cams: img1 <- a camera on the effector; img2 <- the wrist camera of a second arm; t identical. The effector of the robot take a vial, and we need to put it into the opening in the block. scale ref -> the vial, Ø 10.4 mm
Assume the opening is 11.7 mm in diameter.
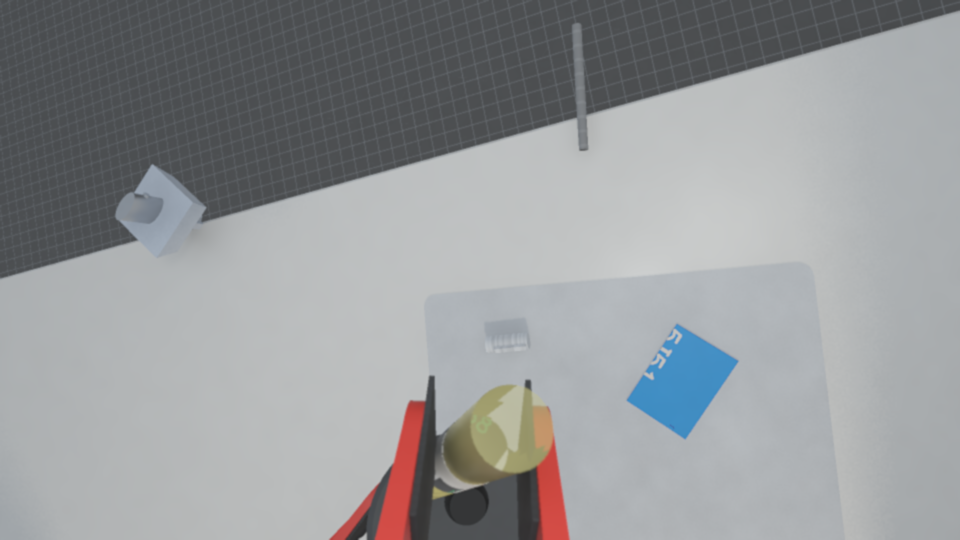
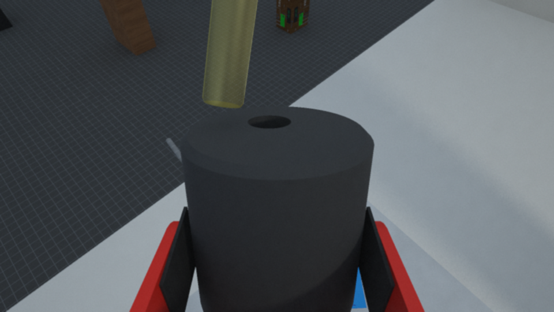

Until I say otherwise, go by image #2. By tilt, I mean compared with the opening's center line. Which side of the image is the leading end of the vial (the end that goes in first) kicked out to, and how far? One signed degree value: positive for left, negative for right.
10°
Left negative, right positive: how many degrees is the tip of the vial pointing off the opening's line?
-10°
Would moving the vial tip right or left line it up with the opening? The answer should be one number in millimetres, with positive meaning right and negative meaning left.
12.0
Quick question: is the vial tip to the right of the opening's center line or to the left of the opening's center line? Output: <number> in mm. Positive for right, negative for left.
-12.0
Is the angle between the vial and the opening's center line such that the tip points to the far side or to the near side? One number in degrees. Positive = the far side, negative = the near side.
-6
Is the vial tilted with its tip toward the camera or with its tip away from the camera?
It's tilted 6° with its tip toward the camera.
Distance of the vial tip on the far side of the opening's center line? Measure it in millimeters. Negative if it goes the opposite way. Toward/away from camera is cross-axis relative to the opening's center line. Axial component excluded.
-2.0
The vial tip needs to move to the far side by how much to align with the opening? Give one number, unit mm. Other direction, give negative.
2.0
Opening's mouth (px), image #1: [466, 501]
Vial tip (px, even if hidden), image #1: [422, 480]
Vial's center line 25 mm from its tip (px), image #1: [437, 471]
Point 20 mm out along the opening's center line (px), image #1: [465, 497]
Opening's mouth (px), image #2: [269, 121]
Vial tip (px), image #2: [222, 104]
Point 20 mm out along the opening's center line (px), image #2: [268, 43]
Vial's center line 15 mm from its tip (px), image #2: [230, 42]
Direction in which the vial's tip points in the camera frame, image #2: [-0.17, 0.95, 0.28]
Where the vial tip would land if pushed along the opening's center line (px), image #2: [224, 125]
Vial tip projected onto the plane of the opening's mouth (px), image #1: [424, 481]
